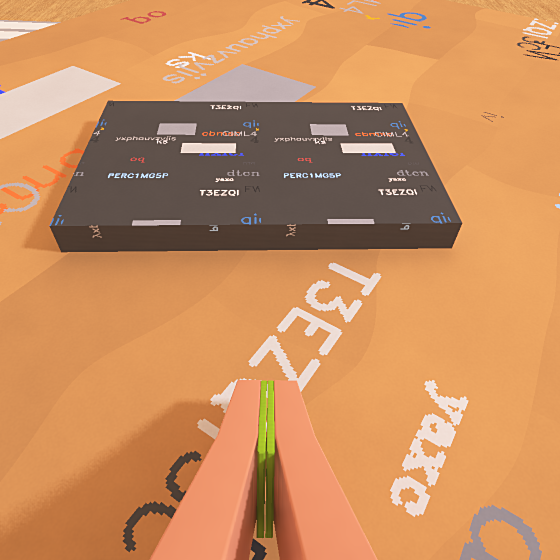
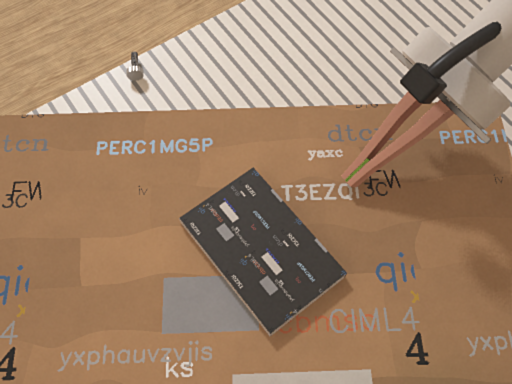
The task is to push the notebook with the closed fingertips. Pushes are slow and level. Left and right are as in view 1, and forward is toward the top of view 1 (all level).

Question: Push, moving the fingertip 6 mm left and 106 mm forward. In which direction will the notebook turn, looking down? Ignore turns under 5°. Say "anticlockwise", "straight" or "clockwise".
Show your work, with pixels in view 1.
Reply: The push goes from (266, 413) to (257, 173).
In view 1, it goes mostly up.
The center of mass is at (259, 165).
The push's line passes through the center of mass.
Pushing up, through the center of mass, slides it with almost no turn.
Answer: straight
